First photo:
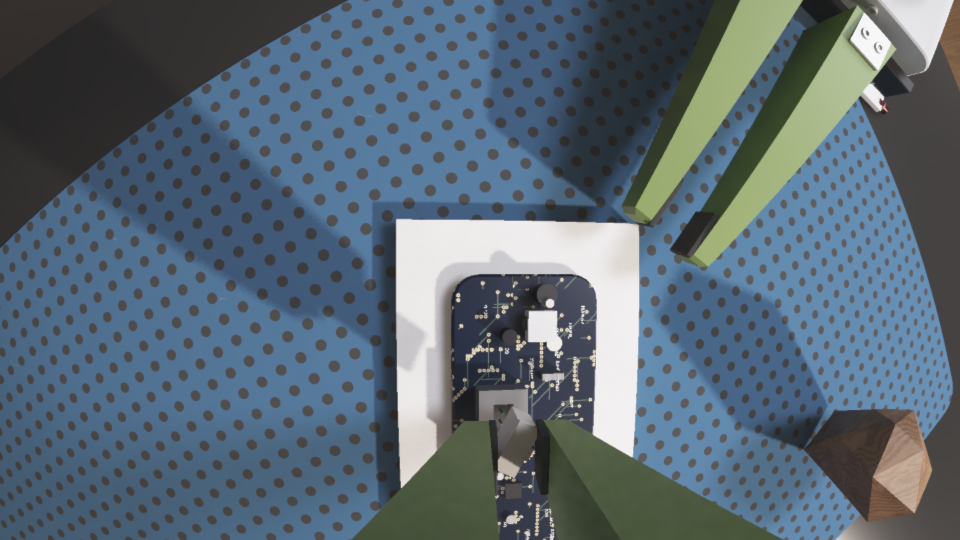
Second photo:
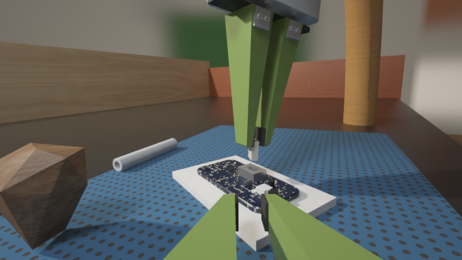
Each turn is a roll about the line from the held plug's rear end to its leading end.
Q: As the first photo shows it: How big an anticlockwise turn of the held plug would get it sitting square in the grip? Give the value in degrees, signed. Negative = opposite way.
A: 27.2
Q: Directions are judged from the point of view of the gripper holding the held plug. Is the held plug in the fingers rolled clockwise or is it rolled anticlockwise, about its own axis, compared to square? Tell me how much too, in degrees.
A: 27.2° clockwise
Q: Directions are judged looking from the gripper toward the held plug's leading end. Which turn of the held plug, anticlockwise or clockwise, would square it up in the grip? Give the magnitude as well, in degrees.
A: 27.2° anticlockwise
